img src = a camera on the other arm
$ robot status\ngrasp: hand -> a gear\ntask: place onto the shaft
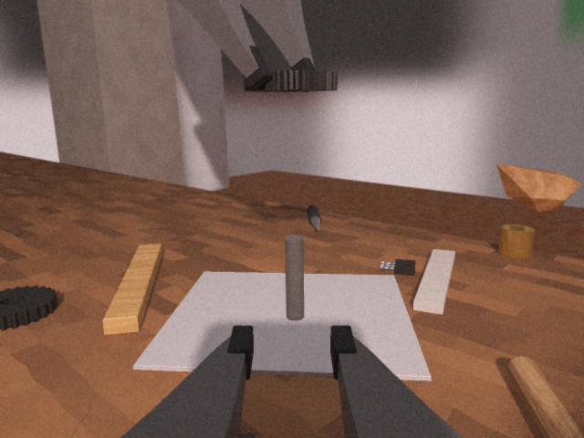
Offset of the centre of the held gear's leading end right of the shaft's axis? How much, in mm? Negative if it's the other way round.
-1.0

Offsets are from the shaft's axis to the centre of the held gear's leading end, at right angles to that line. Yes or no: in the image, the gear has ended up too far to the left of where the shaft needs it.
Yes
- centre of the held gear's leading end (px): (290, 90)
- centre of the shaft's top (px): (294, 237)
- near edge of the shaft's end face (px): (294, 240)
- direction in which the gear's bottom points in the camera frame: [0.01, 0.97, 0.25]
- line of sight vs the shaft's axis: 73°
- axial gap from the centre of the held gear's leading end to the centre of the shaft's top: 75.7 mm
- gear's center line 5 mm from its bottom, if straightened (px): (290, 80)
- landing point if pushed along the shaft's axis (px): (292, 238)
